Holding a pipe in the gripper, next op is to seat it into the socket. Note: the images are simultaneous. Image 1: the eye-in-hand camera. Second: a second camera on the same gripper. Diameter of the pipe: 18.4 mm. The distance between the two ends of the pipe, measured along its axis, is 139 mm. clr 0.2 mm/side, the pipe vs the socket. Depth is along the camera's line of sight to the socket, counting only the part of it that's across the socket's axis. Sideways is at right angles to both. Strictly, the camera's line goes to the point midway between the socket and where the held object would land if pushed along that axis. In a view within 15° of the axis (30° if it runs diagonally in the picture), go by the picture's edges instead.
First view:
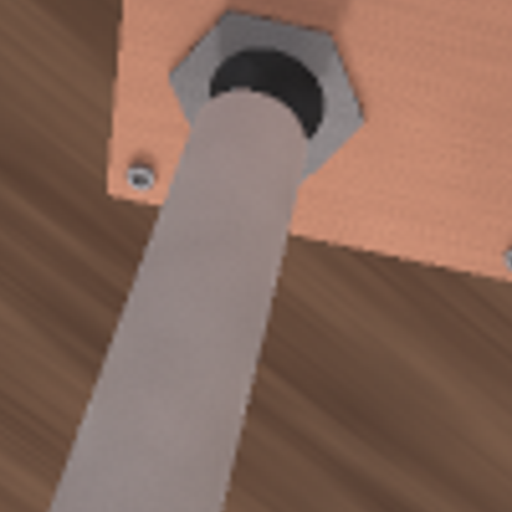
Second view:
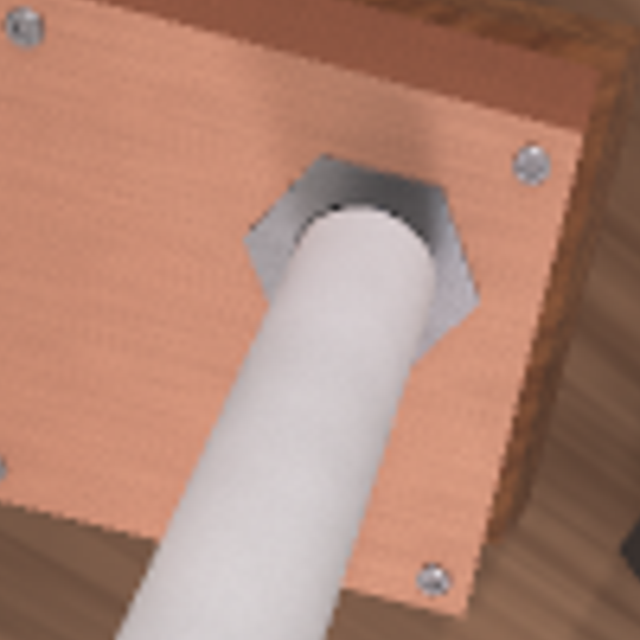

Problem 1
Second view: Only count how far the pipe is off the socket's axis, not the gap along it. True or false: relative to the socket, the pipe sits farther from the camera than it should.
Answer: False
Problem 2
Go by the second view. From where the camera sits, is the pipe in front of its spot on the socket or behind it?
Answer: in front
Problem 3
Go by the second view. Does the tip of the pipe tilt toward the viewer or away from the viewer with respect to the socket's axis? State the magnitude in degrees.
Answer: toward, 4°
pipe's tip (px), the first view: (249, 144)
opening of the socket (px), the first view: (266, 101)
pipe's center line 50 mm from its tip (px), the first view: (196, 317)
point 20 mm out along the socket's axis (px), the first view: (250, 167)
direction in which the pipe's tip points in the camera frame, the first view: [0.02, -0.63, 0.78]
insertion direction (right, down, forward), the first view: [0.02, -0.68, 0.73]
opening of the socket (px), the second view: (361, 270)
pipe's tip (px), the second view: (364, 274)
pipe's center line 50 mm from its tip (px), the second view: (282, 485)
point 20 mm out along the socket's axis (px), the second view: (332, 333)
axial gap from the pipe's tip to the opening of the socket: 8.3 mm
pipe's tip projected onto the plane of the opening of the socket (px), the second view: (375, 250)
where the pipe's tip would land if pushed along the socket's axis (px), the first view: (256, 117)
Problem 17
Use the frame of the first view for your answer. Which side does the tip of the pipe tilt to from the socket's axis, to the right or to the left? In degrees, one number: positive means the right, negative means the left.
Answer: 1
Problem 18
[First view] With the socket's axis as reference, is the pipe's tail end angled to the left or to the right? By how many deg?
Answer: left, 1°
